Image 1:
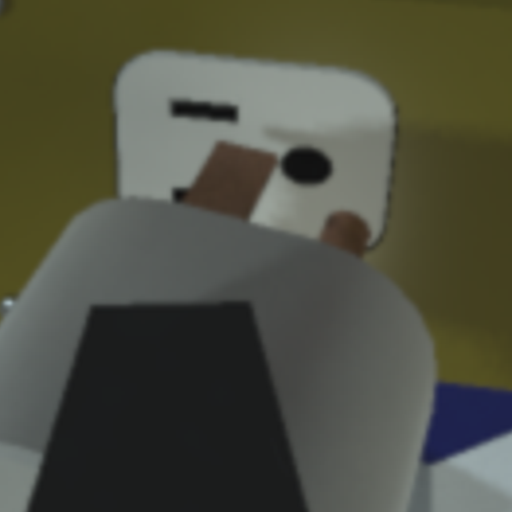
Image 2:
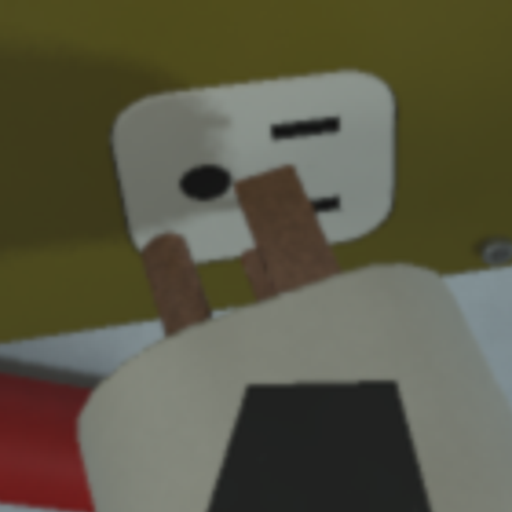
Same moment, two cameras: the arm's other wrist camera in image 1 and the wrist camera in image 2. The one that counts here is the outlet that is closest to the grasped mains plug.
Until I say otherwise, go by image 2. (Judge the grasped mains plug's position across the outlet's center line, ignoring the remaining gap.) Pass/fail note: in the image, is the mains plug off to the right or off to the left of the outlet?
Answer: Off to the left

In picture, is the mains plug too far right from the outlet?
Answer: No

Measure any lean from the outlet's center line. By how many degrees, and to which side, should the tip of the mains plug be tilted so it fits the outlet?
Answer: 12.1° to the right

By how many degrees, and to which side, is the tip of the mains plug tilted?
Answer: 12.1° to the left

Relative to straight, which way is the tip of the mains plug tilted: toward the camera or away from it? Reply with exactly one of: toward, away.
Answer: toward

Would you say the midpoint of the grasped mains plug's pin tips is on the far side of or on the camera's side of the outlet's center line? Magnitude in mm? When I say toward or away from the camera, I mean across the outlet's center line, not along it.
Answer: 0 mm

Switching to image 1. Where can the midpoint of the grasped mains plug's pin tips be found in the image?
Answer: x=293, y=211

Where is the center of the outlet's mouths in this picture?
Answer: x=251, y=160

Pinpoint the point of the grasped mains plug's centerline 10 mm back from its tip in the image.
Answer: x=263, y=277

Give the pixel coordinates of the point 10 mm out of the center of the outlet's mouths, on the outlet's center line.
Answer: x=240, y=230

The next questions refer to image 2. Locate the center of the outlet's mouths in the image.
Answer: x=260, y=175

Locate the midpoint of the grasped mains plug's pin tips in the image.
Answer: x=217, y=226

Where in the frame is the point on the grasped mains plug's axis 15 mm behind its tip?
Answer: x=264, y=351

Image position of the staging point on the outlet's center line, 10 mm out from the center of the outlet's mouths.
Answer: x=271, y=248

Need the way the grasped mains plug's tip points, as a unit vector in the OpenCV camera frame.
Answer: [-0.39, -0.65, 0.65]

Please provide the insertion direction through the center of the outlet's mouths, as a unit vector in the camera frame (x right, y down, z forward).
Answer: [-0.18, -0.62, 0.76]

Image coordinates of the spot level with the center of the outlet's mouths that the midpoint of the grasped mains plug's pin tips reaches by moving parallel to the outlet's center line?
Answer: x=213, y=179

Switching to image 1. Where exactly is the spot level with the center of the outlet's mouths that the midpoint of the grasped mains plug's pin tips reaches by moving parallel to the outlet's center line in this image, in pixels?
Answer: x=298, y=167
